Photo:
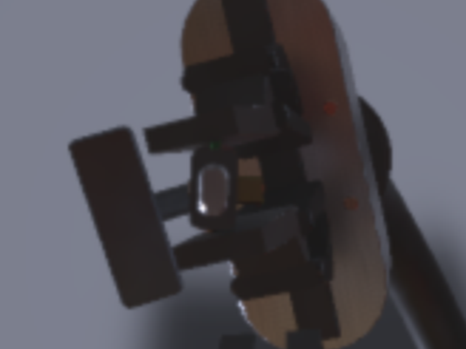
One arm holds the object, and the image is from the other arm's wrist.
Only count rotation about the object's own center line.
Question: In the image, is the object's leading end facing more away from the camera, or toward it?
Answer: Toward

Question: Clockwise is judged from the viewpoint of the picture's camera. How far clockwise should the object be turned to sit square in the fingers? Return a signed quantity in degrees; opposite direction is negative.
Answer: -15
